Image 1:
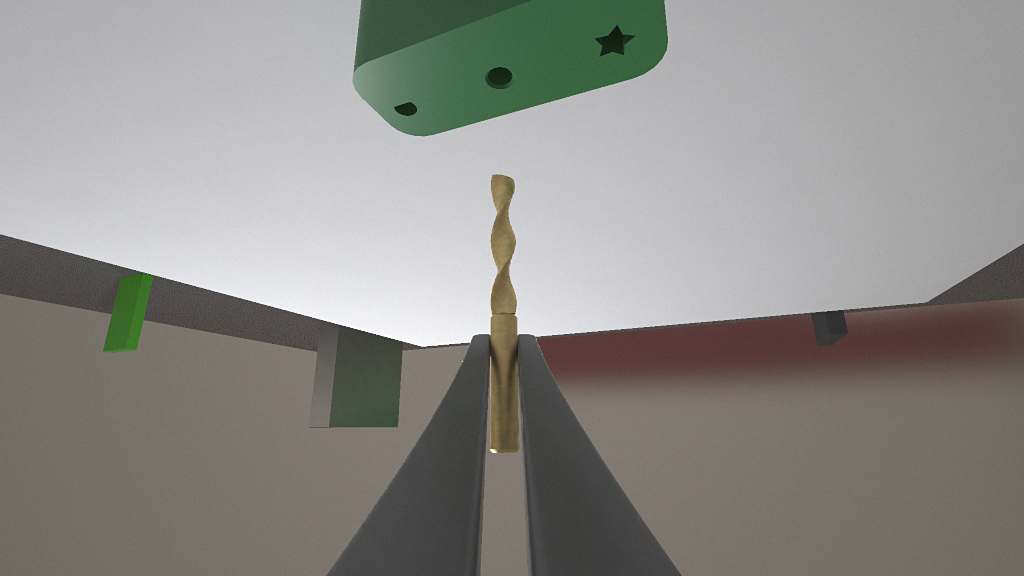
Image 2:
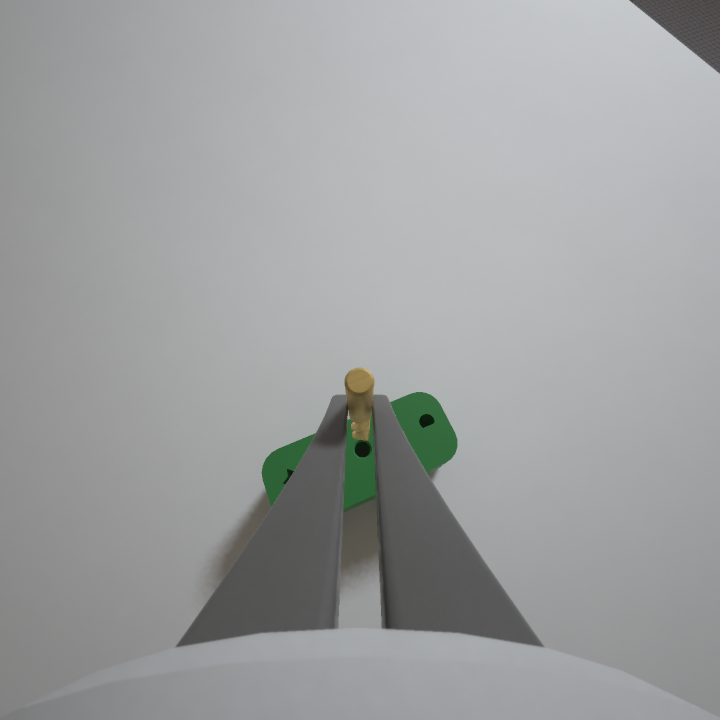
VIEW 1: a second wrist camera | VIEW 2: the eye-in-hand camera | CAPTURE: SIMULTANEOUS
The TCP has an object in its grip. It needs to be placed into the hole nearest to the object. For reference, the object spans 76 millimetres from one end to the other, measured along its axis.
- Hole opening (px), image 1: (500, 78)
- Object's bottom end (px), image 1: (502, 178)
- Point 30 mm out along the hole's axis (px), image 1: (500, 161)
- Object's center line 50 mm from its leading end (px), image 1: (504, 346)
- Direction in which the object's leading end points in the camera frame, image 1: [-0.01, -0.95, 0.32]
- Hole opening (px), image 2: (362, 449)
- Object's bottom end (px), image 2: (360, 435)
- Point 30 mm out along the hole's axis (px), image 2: (362, 436)
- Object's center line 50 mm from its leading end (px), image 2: (360, 406)
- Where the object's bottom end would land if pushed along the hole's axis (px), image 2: (360, 450)
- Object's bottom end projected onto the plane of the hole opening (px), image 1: (502, 77)
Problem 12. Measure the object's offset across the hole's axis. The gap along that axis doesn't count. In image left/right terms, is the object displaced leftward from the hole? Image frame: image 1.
No
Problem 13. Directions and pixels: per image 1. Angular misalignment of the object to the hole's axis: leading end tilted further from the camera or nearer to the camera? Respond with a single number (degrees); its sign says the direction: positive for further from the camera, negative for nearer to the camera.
+2
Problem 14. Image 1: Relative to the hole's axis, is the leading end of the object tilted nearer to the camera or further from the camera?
Further
